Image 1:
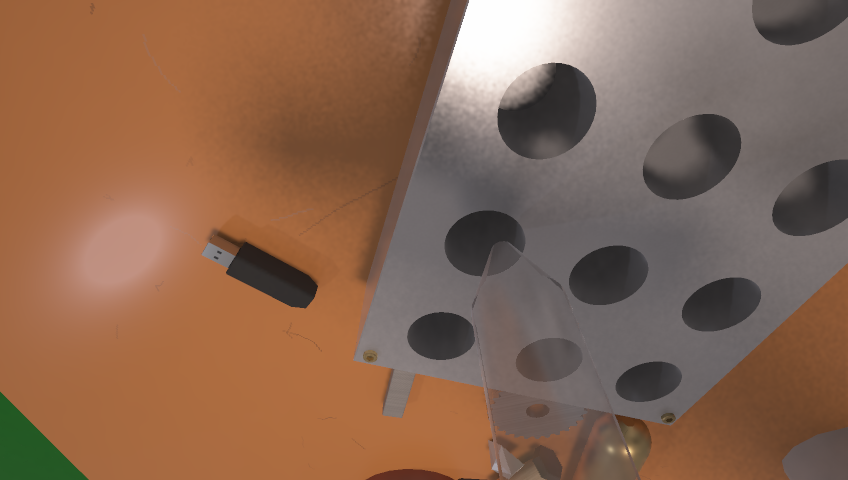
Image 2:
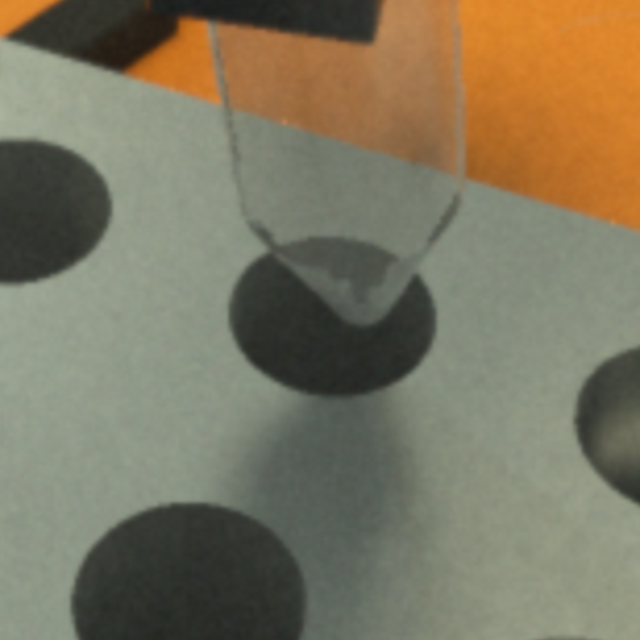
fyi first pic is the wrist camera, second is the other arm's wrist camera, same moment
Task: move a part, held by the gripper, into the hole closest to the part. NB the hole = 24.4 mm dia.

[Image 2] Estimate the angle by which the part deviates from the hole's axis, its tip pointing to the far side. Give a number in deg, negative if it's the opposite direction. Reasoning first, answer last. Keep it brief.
Tip at [363, 304]
30 mm back along its center line: [344, 126]
If it were straight, that would be at [382, 114]
The difference has a component of 13.2 px to the near side
At about 6.93 px/mm, that's 13.2 / 6.93 = 1.9 mm
Its tail end leans asin(1.9 / 30) = 4° that way, so its tip points to the far side
=> 4

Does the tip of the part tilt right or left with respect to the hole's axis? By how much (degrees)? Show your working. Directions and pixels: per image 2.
Tip at [363, 304]
30 mm back along its center line: [344, 126]
If it were straight, that would be at [382, 114]
The difference has a component of 36.9 px left
At about 9.91 px/mm, that's 36.9 / 9.91 = 3.7 mm
Its tail end leans asin(3.7 / 30) = 7° that way, so its tip points right
=> 7° right

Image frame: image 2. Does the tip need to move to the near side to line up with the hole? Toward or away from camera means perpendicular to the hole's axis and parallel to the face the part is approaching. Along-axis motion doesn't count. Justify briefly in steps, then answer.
Image 2: tip at [363, 304], hole at [332, 313]
Image 1: tip at [501, 248], hole at [484, 245]
Let g be the gap along the axis, d the offset away from image 2's camera, and s the offset to the right in image 2
s ≈ 3.5 mm
In image 2 it looks 1.4 mm out along the axis: 0.64 g + 0.77 d - 0.01 s = 1.4
In image 1 it looks 4.5 mm across the axis (right is positive): -0.97 d + 0.24 s = 4.5
Solving: g = 6.8 mm, d = -3.8 mm
=> no
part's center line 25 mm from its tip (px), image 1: [521, 318]
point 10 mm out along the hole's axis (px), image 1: [488, 265]
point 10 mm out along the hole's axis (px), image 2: [337, 257]
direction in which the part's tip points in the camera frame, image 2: [0.12, 0.63, 0.77]
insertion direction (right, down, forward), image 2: [-0.01, 0.67, 0.74]
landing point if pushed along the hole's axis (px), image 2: [359, 342]
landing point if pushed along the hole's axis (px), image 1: [498, 235]

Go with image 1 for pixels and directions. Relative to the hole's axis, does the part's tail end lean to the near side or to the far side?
far side

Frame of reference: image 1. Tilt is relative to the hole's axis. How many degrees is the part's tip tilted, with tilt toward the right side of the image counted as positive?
-2°

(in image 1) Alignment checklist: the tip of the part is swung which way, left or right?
left
